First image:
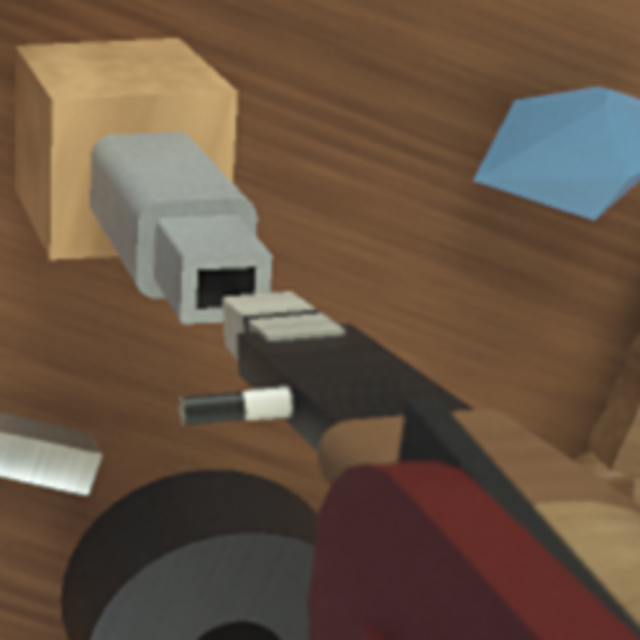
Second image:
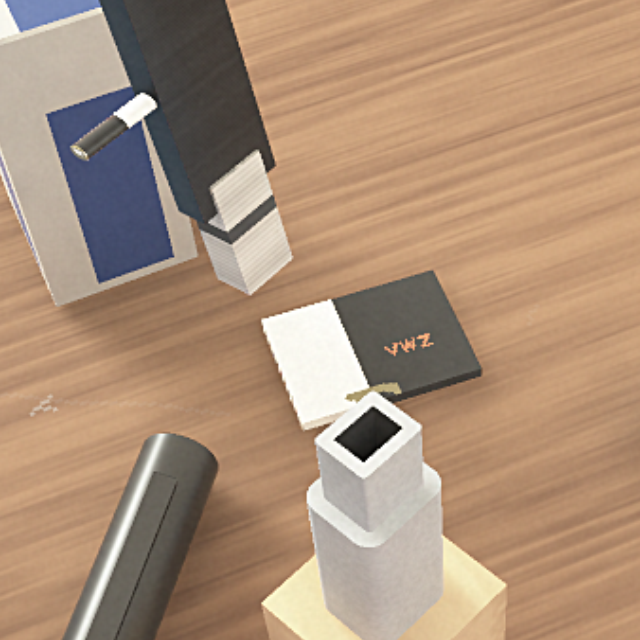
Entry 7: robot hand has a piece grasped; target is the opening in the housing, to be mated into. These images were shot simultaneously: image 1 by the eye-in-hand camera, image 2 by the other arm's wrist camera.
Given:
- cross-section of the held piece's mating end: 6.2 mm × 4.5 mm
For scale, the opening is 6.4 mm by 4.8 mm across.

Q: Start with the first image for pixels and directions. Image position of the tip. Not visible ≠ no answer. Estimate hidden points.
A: (257, 318)

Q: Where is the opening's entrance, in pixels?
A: (225, 288)

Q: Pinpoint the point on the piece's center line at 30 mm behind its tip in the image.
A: (387, 426)

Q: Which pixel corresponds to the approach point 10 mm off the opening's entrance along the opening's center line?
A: (255, 327)

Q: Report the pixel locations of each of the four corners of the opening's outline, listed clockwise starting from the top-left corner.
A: (197, 269), (256, 266), (254, 306), (195, 309)

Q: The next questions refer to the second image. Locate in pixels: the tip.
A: (255, 270)

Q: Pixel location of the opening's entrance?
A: (368, 433)

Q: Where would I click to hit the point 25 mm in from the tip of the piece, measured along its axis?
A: (181, 53)

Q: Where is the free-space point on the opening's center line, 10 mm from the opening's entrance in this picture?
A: (362, 378)

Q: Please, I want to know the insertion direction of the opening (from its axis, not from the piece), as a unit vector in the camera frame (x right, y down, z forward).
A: [0.04, 0.57, 0.82]

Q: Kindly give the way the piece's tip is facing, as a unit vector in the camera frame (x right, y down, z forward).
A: [0.18, 0.65, 0.74]

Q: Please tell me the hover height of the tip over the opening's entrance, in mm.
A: 25.2 mm

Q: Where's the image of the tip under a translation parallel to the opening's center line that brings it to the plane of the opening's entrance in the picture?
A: (282, 421)

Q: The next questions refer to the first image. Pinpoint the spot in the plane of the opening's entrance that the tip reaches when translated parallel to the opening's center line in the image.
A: (180, 218)

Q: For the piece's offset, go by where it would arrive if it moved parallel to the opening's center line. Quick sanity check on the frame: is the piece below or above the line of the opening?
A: Above

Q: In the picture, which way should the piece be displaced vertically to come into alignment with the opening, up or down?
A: Down

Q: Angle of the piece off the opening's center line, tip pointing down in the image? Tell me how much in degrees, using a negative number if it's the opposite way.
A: +10

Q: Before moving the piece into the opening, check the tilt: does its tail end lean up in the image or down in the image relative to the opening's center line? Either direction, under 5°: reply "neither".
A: Up

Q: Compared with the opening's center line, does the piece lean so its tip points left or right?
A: Right

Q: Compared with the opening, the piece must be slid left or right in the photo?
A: Right

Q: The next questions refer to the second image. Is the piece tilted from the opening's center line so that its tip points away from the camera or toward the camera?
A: Toward

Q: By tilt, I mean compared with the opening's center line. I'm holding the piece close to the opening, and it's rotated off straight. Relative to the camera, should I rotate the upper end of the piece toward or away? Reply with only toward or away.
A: toward

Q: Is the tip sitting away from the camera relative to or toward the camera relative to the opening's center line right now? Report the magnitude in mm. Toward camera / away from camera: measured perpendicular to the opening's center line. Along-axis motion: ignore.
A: Away, 3.3 mm
